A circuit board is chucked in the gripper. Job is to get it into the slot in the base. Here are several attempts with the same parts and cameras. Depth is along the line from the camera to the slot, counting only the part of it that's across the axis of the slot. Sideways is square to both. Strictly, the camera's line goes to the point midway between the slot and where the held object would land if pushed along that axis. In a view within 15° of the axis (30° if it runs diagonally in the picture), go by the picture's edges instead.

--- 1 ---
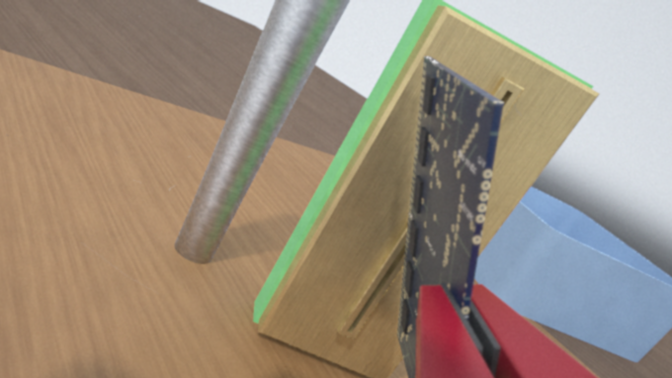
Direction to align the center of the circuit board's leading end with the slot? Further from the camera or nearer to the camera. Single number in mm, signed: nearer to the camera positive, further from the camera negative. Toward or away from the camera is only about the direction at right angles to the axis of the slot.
-6.9
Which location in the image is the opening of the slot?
(421, 224)
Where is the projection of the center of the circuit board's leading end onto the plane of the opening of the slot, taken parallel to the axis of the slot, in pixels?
(409, 209)
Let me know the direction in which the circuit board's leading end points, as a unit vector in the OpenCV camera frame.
[0.06, -0.45, 0.89]
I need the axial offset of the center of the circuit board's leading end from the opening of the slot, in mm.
2.4

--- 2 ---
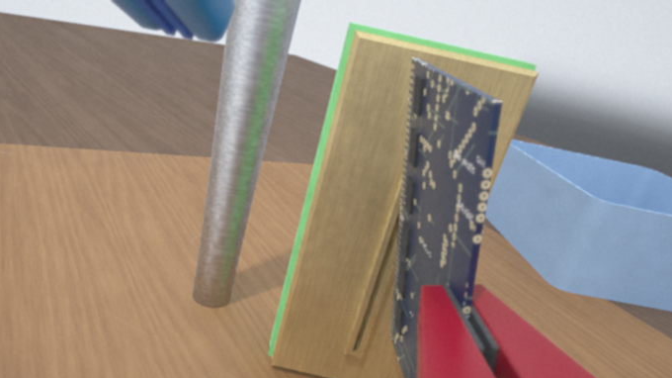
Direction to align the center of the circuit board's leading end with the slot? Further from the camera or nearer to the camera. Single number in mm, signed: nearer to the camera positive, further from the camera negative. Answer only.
-8.3
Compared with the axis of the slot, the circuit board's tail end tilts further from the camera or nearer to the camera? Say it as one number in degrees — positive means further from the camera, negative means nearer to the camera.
3
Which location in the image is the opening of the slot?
(393, 237)
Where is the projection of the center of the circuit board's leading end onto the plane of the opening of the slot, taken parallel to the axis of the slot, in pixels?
(400, 210)
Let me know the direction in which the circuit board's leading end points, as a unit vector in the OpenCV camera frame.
[0.01, -0.44, 0.90]
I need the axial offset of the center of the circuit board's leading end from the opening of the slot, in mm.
2.7

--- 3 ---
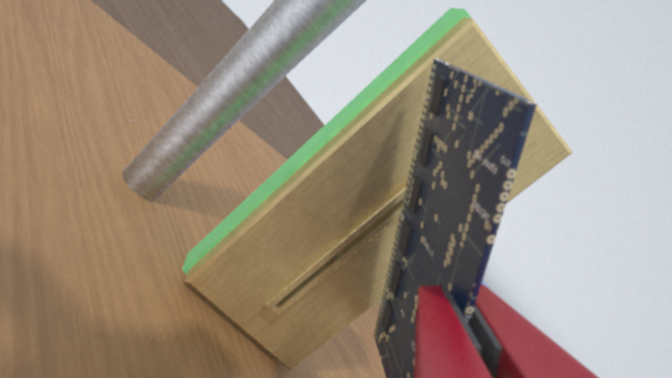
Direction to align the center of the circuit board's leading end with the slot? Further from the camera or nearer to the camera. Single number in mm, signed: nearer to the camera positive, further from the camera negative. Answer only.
-0.5
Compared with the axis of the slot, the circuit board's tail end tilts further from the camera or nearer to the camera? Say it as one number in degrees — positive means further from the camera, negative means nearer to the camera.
1
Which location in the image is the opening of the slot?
(380, 221)
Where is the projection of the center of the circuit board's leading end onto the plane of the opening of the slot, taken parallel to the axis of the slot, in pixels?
(399, 209)
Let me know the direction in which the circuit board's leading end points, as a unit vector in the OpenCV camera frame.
[0.01, -0.44, 0.90]
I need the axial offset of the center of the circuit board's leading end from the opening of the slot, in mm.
3.7

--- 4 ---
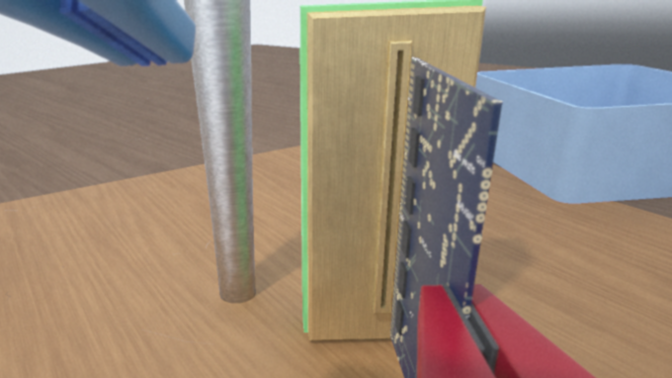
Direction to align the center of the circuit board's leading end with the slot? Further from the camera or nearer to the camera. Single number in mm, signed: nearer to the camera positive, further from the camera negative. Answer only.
0.0
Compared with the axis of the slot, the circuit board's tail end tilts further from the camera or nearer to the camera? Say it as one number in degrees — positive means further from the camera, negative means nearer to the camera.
0
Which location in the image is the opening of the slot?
(390, 193)
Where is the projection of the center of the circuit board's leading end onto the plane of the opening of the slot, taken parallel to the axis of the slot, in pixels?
(390, 193)
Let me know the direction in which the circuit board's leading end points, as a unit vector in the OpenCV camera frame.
[0.01, -0.44, 0.90]
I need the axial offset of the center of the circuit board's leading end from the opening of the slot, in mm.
18.3
